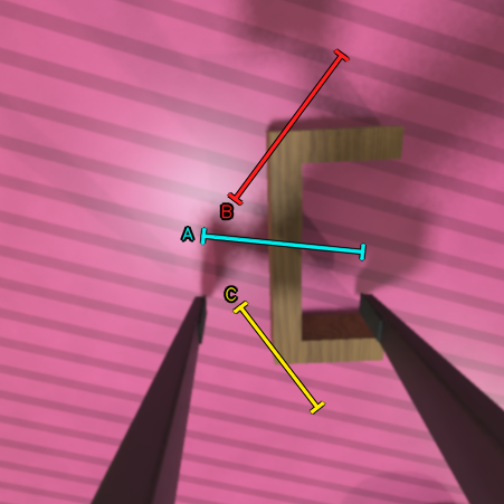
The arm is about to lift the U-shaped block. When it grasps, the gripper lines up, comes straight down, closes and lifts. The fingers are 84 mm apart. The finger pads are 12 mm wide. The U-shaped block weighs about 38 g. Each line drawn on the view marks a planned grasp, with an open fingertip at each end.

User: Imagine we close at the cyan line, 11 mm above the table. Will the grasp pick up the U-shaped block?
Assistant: Yes
